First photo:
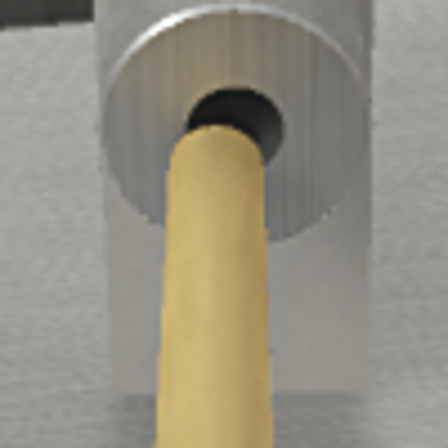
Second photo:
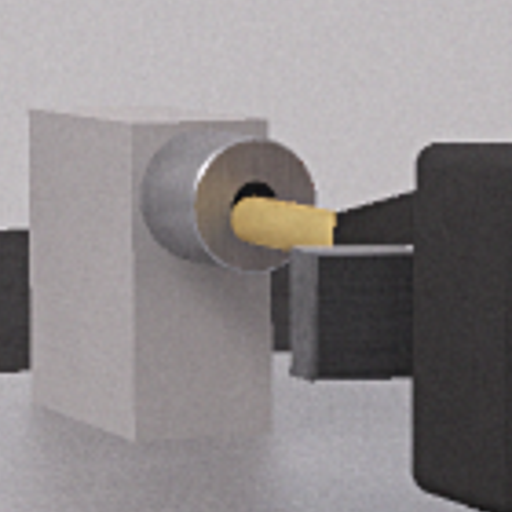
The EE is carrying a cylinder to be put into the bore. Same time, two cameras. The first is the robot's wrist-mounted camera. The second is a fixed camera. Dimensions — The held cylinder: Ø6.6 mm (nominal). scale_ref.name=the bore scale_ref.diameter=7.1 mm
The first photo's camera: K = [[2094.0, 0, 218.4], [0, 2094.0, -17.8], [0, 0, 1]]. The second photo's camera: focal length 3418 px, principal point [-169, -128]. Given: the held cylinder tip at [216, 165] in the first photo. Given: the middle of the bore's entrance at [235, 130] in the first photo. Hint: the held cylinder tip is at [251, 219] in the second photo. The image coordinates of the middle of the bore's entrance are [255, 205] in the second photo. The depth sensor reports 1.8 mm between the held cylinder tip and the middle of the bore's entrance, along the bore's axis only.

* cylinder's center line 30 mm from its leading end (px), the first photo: [214, 415]
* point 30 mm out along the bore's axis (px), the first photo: [237, 371]
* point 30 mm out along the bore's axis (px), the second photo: [344, 222]
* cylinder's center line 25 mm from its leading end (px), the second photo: [325, 233]
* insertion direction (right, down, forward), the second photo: [-0.29, 0.02, 0.96]
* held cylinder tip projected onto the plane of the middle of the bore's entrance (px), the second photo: [246, 218]
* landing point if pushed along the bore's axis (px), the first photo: [216, 153]
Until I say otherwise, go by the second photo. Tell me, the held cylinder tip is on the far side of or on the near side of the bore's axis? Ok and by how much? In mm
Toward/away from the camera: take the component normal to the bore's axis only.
near side, 1.0 mm
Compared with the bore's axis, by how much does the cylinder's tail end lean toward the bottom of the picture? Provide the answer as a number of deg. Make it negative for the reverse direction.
0
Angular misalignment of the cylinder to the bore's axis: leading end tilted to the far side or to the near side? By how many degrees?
0°
